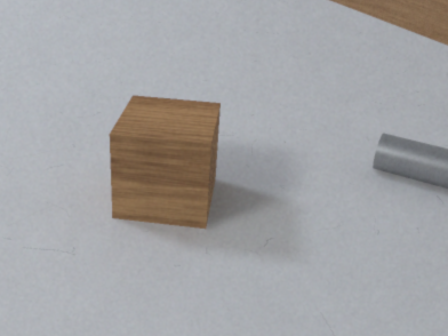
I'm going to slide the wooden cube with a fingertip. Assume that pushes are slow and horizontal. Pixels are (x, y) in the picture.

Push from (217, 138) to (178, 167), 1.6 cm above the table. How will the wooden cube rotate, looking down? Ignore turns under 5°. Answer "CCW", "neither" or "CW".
neither

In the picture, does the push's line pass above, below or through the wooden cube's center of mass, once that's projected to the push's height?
Through it

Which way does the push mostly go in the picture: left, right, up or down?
left
